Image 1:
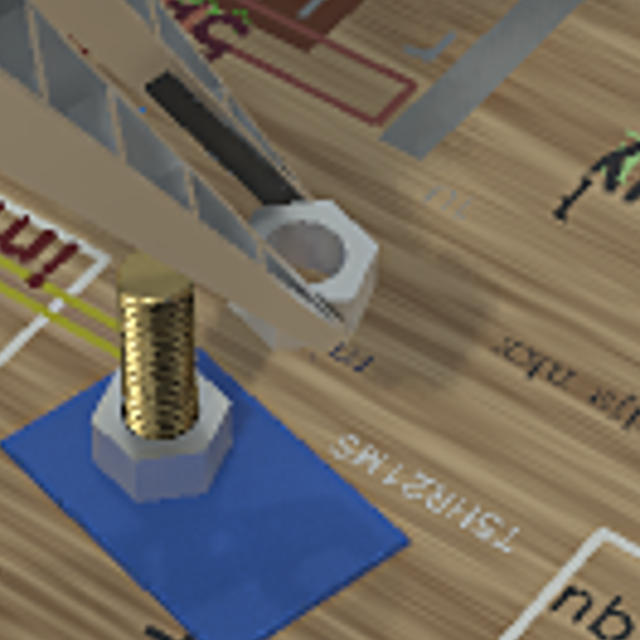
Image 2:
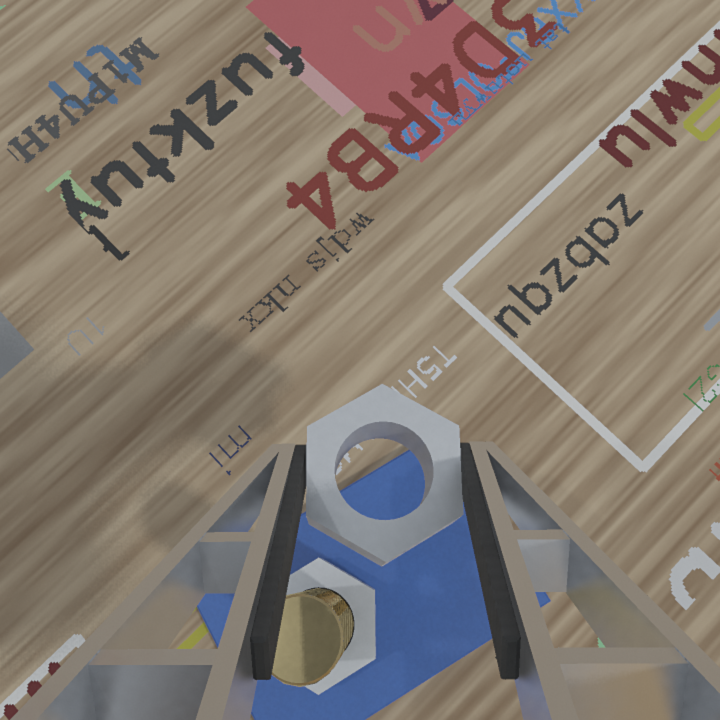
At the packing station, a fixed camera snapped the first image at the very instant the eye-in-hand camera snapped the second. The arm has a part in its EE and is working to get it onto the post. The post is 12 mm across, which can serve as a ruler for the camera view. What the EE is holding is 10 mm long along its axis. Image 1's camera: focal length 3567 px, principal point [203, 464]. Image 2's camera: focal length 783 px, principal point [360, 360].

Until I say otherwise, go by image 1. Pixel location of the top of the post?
[155, 273]
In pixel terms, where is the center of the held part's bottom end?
[300, 298]
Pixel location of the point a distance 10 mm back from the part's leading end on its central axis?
[304, 253]
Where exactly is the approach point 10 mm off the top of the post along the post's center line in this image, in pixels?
[153, 225]
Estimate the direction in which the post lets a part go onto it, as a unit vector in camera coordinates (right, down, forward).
[0.02, 0.65, 0.76]
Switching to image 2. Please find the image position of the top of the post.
[299, 639]
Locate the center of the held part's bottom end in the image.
[380, 482]
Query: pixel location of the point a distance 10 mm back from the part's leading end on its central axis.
[384, 470]
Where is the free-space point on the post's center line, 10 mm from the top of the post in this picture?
[291, 645]
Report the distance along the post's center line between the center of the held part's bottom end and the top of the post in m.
0.0023 m
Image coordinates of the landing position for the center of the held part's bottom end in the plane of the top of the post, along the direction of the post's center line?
[380, 484]
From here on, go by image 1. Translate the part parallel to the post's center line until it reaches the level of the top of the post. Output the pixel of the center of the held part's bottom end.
[300, 309]
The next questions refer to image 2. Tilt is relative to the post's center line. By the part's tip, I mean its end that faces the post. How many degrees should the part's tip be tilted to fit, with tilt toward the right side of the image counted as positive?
3°
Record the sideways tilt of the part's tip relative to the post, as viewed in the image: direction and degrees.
Left, 3°
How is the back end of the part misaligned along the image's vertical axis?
Tilted up
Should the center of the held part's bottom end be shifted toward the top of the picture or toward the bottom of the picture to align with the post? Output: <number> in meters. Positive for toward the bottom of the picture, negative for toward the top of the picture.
0.0203
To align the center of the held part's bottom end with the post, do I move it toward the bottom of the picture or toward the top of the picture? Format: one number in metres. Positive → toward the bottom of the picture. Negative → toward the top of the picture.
0.0203
